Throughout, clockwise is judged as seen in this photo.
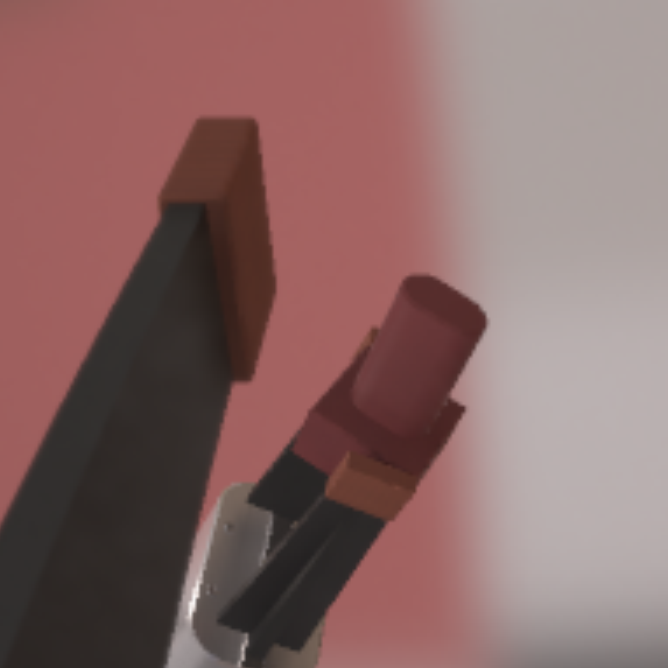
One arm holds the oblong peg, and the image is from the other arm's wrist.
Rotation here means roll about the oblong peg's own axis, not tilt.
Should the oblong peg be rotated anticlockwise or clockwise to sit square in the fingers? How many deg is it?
21° anticlockwise
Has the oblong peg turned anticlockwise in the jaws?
No
